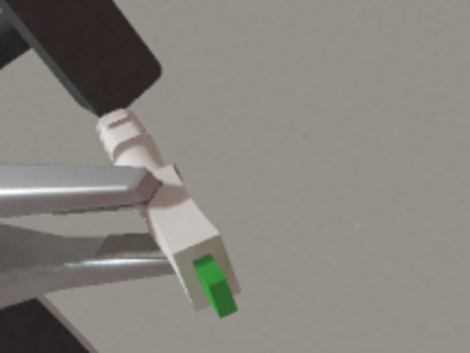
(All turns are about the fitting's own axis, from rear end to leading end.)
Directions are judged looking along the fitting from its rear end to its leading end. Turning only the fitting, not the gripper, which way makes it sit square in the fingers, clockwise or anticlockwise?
clockwise

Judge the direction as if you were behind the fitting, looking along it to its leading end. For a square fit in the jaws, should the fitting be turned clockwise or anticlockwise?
clockwise

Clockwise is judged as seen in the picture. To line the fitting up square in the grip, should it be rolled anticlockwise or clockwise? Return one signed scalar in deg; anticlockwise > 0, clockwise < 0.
+16
